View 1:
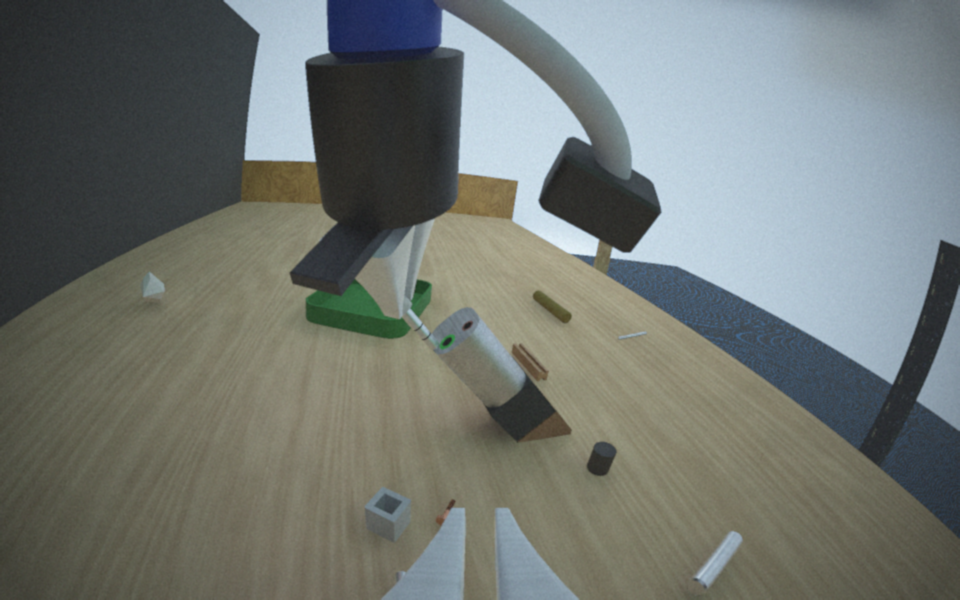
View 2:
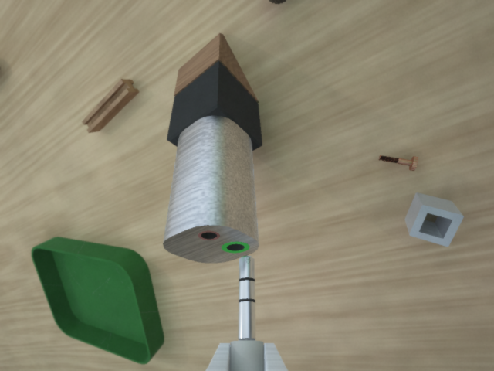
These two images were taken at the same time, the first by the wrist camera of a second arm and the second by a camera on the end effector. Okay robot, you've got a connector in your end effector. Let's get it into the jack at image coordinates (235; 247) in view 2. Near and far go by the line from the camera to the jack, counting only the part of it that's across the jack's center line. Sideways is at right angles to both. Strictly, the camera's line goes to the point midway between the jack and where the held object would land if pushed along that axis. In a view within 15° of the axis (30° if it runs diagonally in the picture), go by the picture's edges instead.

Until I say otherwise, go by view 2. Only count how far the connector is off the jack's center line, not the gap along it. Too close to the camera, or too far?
Too far.
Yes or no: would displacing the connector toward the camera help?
Yes
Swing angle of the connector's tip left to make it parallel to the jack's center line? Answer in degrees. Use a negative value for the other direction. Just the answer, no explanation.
2
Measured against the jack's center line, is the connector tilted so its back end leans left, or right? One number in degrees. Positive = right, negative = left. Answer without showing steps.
-2
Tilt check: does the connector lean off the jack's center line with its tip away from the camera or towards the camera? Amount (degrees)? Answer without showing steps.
0 degrees
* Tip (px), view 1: [435, 346]
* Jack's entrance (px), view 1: [447, 341]
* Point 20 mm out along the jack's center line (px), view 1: [426, 318]
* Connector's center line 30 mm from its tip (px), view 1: [403, 309]
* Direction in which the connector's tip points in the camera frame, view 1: [0.53, 0.72, 0.44]
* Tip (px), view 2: [247, 257]
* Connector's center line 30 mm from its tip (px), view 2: [247, 342]
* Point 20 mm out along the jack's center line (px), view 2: [236, 301]
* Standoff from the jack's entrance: 2 mm
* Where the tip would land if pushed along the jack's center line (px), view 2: [246, 252]
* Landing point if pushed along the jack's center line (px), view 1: [437, 349]
